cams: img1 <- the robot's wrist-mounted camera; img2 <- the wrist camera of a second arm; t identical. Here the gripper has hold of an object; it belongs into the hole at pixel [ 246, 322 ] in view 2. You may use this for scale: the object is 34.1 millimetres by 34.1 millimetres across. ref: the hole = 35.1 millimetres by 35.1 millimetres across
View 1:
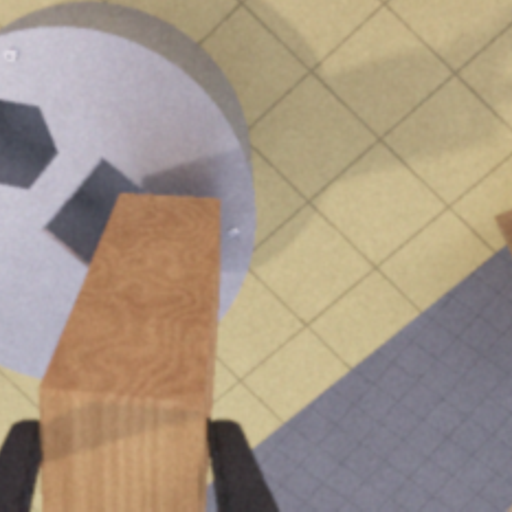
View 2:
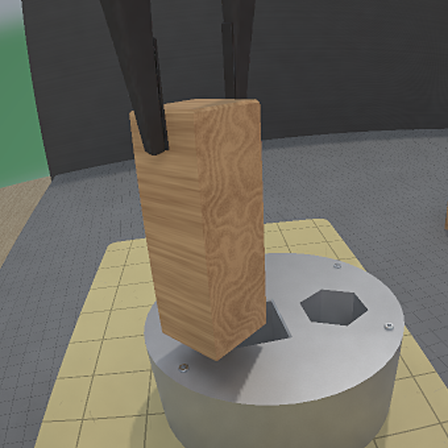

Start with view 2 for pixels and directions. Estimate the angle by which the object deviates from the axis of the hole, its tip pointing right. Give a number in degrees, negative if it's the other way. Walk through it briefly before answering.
Tip at (214, 329)
50 mm back along its center line: (204, 228)
If it were straight, that would be at (200, 228)
The difference has a component of 3.8 px right
At about 2.48 px/mm, that's 3.8 / 2.48 = 1.5 mm
Its tail end leans asin(1.5 / 50) = 2° that way, so its tip points left
Answer: -2
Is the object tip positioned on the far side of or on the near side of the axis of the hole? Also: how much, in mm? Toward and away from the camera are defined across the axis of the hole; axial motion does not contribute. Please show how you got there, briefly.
View 2: tip at (214, 329), hole at (246, 322)
View 1: tip at (170, 242), hole at (111, 226)
Let g be the gap along the axis, d the offset away from view 2's camera, and s the offset to the right in view 2
s ≈ -15.6 mm
In view 2 it looks -1.9 mm out along the axis: 0.82 g + 0.57 d + 0.03 s = -1.9
In view 1 it looks 20.9 mm across the axis (right is positive): -0.45 d - 0.89 s = 20.9
Solving: g = 9.1 mm, d = -15.6 mm
Answer: near side, 15.6 mm
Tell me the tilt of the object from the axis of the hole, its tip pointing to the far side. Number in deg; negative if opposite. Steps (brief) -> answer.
If it were straight, the object would be seen about 54° from end-on
It's seen about 55° from end-on
Its tail end leans 55 - 54 = 1° to the far side, so its tip points to the near side
Answer: -1
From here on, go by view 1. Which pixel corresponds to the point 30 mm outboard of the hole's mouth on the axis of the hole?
(96, 271)
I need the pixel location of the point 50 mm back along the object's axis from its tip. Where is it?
(151, 329)
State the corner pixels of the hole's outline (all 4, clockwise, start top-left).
(102, 160), (180, 222), (119, 290), (44, 229)
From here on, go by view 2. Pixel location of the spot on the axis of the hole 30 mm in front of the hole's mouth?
(241, 270)
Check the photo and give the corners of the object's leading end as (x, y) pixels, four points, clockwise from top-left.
(165, 334), (212, 304), (263, 325), (216, 361)
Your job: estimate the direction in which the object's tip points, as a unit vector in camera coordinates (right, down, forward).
[0.04, 0.86, 0.50]
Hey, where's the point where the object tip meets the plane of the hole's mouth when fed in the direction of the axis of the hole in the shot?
(216, 345)
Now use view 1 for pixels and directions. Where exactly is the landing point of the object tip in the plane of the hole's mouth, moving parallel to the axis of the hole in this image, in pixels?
(172, 229)
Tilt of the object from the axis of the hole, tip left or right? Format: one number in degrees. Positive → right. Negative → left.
2
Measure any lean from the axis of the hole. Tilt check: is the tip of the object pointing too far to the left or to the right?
right
